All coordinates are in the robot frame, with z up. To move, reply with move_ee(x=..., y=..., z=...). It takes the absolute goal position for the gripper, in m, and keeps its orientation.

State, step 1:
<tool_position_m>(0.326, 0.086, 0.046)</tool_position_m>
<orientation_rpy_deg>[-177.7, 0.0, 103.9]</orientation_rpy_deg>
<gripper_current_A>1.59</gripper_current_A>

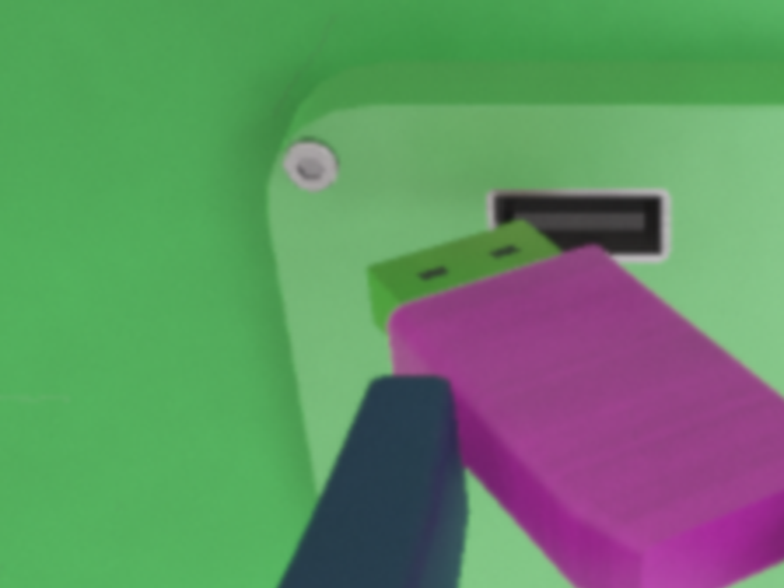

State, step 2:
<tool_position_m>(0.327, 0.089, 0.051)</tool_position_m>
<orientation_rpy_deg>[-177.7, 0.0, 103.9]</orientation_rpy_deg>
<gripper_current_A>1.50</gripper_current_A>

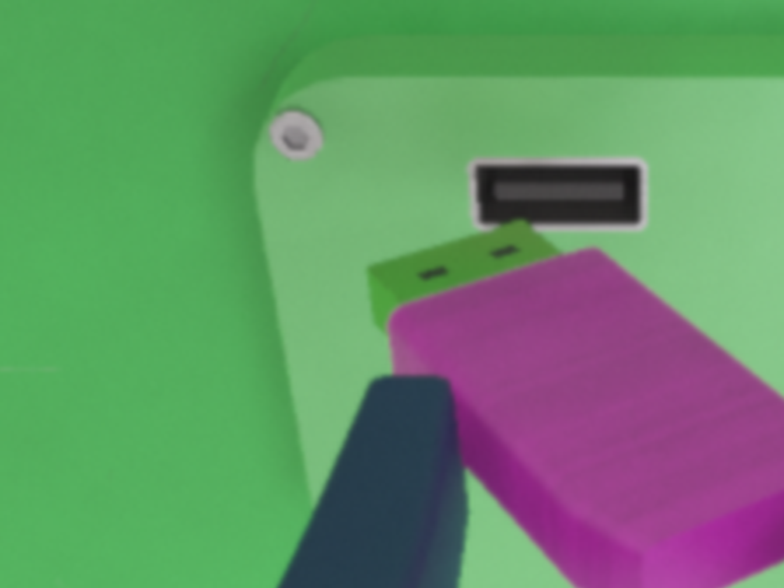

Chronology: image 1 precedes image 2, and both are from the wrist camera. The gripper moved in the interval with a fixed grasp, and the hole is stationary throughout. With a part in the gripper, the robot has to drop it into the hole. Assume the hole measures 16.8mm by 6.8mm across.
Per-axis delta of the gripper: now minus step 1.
(0.001, 0.003, 0.005)
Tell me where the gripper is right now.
(0.327, 0.089, 0.051)
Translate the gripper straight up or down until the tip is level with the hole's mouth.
move_ee(x=0.327, y=0.089, z=0.035)
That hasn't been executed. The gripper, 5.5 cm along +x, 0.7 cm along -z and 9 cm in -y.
move_ee(x=0.382, y=-0.001, z=0.044)
